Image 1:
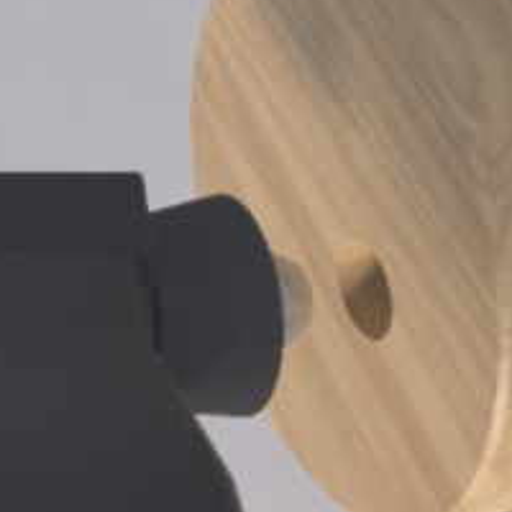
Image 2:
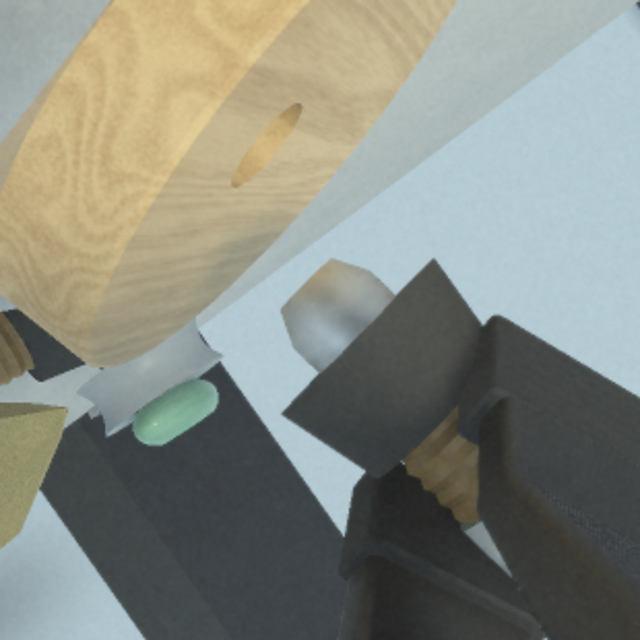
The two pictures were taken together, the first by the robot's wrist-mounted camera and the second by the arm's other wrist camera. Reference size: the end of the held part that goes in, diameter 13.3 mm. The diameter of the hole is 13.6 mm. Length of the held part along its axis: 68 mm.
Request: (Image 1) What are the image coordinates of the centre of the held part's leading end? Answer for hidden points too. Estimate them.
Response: x=294, y=297

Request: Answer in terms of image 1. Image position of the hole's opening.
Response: x=364, y=289

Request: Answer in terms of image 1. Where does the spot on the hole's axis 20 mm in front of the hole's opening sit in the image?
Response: x=228, y=319

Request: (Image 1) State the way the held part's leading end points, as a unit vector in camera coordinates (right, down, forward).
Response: [0.95, -0.03, 0.31]

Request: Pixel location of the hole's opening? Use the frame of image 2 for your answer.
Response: x=267, y=145

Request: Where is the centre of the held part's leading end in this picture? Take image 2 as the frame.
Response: x=306, y=284

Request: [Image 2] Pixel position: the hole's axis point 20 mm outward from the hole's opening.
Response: x=391, y=244

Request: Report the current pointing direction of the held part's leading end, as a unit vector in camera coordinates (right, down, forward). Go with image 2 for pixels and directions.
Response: [-0.71, -0.70, -0.04]

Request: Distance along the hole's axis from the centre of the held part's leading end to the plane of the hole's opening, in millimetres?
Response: 15.2 mm

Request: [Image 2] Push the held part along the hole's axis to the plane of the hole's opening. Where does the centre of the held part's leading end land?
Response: x=209, y=206

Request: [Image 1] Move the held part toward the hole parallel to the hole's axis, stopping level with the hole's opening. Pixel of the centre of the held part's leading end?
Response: x=402, y=274

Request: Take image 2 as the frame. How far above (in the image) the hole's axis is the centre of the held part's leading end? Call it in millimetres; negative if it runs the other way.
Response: -10.4

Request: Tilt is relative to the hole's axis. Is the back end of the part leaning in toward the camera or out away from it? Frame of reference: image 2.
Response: away

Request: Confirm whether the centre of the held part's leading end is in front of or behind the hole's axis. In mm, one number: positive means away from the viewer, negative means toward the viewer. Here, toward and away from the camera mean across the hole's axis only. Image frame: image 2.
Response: -2.7

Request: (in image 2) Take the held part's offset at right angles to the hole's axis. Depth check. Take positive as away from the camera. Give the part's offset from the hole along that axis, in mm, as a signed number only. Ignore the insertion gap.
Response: -2.7
